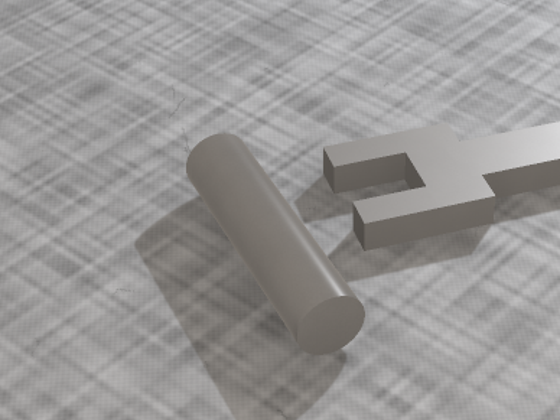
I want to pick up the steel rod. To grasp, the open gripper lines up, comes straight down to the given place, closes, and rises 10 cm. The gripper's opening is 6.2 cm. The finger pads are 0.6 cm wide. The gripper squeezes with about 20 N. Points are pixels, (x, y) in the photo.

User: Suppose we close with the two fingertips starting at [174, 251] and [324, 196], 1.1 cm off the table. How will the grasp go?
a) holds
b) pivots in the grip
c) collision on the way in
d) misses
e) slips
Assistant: a
